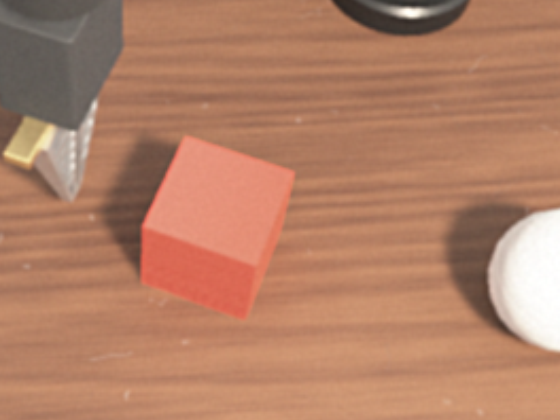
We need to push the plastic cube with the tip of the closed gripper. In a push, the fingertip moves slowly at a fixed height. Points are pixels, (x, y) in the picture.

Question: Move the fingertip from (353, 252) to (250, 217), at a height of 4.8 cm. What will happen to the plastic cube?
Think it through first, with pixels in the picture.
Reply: In the picture, it goes mostly left.
The center of mass is at (215, 229). Projected to the push's height, it's at (218, 206).
The push's line passes through the center of mass.
Pushing left, through the center of mass, slides it with almost no turn.
Answer: It slides along with almost no turn.
